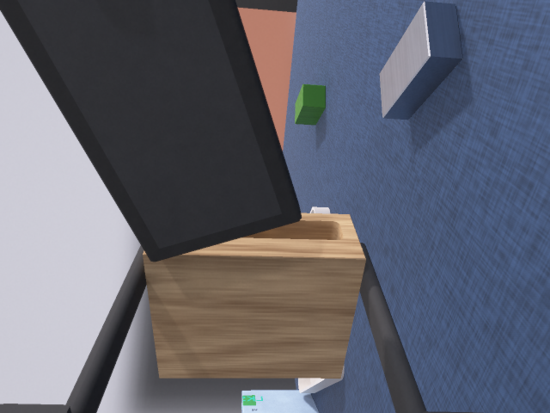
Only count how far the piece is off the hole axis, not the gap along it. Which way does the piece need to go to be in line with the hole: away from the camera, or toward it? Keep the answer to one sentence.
It needs to go away from the camera.
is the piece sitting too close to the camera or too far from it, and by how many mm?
too close to the camera, 19 mm
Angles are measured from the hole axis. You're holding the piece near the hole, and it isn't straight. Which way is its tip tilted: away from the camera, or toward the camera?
away
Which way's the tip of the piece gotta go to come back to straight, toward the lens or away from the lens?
Toward
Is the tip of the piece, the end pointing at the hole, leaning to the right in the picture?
Yes
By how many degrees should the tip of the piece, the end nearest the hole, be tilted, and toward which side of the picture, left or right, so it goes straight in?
20° to the left
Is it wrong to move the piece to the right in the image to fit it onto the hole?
No
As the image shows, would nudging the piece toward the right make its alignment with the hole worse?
No
